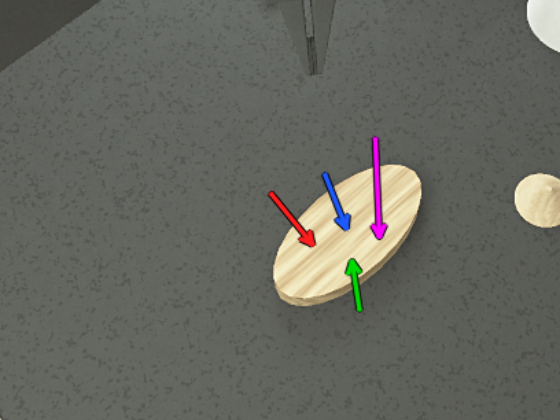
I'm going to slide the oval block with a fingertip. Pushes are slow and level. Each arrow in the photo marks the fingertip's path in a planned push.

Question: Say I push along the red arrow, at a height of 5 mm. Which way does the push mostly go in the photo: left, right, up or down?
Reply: down

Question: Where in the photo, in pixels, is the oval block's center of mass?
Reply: (348, 233)

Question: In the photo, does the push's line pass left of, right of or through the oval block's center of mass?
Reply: Left of it

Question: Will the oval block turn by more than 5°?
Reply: Yes
